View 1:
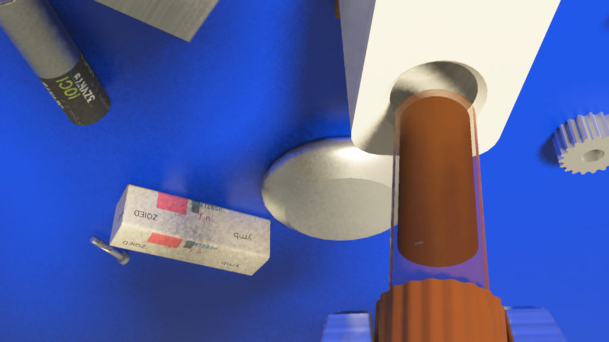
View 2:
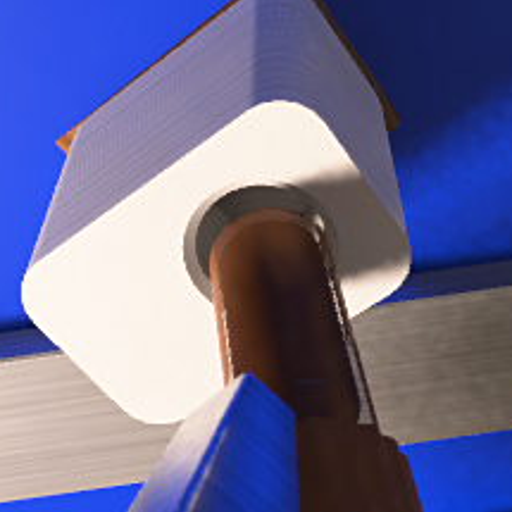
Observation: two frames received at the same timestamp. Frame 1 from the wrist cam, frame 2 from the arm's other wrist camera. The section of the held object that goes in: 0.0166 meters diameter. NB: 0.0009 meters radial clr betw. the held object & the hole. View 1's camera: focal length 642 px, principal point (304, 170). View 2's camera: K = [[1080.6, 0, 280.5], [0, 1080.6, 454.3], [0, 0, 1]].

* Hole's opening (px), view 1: (434, 100)
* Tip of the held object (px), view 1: (434, 115)
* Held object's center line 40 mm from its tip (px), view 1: (438, 285)
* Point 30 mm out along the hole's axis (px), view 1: (460, 216)
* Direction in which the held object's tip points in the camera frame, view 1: [0.11, -0.78, 0.62]
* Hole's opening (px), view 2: (261, 252)
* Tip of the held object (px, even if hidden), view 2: (269, 258)
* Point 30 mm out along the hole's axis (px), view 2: (259, 376)
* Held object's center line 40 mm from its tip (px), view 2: (309, 460)
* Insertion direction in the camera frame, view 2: [-0.01, -0.63, 0.78]
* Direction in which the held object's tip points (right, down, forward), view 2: [-0.12, -0.69, 0.72]
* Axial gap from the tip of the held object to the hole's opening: 3 mm
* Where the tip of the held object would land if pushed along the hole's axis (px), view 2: (269, 247)
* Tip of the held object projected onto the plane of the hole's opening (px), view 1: (432, 105)
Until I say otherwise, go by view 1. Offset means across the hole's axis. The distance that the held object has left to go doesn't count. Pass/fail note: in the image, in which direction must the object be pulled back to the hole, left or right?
Right
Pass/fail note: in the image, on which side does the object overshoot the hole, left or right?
Left
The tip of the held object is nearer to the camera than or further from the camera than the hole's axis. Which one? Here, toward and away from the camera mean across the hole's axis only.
Further
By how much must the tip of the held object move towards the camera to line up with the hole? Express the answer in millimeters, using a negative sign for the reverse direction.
1
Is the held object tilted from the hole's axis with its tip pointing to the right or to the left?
Right
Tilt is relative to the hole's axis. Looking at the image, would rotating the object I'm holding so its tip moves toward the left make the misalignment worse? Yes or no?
No
